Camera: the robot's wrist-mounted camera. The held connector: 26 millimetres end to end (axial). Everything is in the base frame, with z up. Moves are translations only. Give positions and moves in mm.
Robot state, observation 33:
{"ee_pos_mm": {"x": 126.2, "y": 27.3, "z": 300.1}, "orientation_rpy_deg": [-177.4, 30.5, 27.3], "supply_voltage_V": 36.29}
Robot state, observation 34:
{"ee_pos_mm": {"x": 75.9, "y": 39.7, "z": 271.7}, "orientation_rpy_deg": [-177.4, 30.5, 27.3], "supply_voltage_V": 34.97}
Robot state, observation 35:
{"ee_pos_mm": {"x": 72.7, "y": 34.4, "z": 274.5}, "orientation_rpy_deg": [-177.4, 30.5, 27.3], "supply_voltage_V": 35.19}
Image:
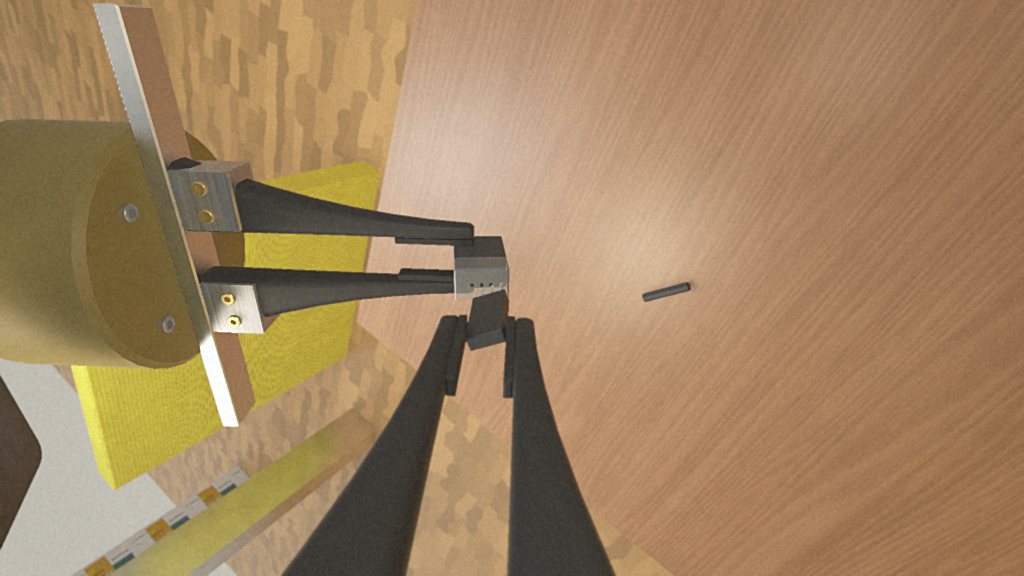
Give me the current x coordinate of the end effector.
72.7
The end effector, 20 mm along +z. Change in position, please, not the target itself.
{"x": 0.0, "y": 0.0, "z": 20.0}
